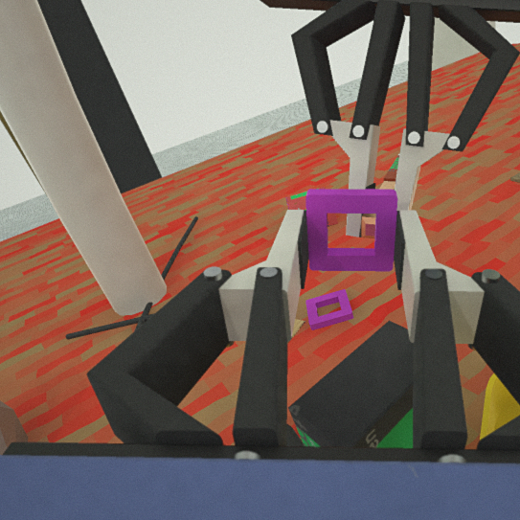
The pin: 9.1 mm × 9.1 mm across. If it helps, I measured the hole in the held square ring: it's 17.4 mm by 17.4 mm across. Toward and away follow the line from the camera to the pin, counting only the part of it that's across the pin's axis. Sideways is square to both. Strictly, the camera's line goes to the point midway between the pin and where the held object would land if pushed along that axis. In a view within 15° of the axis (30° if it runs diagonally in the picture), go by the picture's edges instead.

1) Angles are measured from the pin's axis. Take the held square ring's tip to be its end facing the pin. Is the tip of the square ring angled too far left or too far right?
Too far left
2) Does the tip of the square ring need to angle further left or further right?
Further right
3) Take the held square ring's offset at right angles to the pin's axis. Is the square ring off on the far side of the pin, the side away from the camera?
No
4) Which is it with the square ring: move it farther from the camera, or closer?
Move it farther from the camera, 3.5 mm.
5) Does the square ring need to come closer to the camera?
No.
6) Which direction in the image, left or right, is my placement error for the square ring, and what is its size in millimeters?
Left, 7.1 mm
